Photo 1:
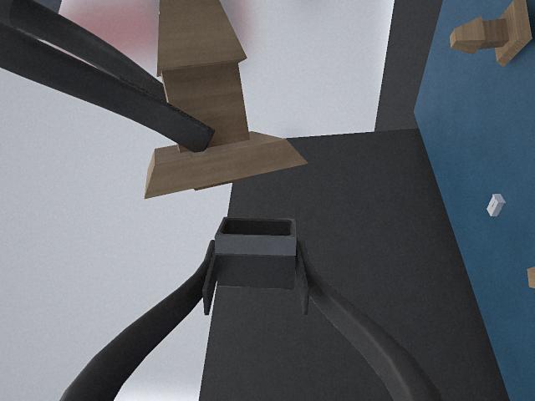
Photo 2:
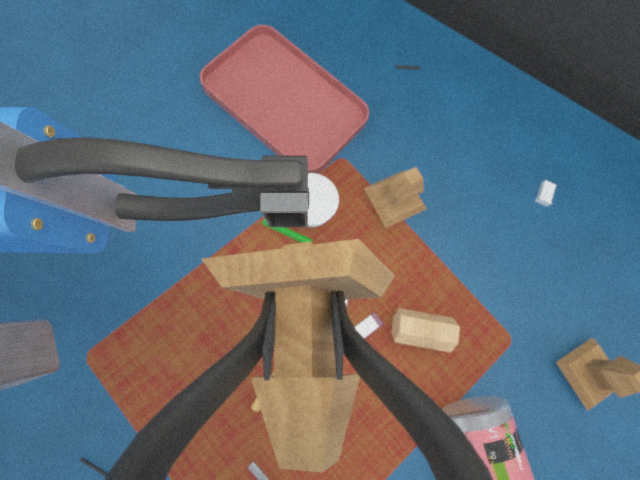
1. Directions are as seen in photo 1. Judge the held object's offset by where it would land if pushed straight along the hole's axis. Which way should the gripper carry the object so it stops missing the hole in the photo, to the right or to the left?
It should carry it to the right.
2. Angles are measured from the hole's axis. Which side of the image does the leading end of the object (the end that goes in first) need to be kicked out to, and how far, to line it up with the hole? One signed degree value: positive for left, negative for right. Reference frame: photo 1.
8°
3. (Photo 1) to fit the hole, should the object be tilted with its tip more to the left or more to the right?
left
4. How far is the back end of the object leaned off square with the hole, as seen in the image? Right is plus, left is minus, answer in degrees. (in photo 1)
-8°
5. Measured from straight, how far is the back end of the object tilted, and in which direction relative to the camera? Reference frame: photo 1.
2°, away from the camera
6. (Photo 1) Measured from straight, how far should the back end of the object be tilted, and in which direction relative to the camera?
2°, toward the camera
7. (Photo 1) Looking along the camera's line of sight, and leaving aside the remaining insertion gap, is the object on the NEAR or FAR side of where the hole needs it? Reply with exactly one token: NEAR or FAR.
FAR
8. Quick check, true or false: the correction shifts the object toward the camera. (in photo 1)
True
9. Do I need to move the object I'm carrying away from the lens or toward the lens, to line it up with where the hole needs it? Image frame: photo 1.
I need to move it toward the lens.
